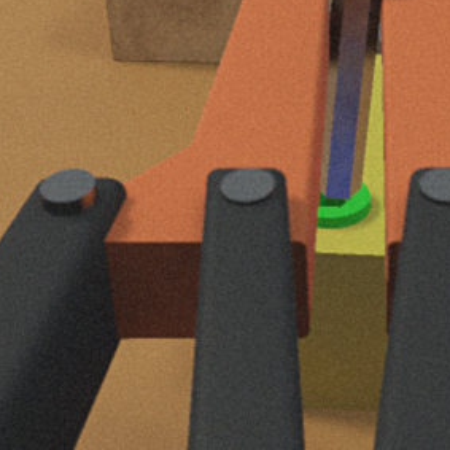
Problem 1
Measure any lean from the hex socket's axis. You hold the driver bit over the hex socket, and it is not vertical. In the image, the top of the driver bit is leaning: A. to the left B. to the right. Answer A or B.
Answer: B
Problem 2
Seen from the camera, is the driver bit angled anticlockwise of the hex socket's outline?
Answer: Yes
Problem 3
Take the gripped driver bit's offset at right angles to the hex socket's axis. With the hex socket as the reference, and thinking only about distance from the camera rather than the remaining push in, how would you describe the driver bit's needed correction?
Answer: Further from the camera
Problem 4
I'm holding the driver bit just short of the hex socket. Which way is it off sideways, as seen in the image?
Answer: Right.
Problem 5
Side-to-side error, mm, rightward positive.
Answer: 1 mm
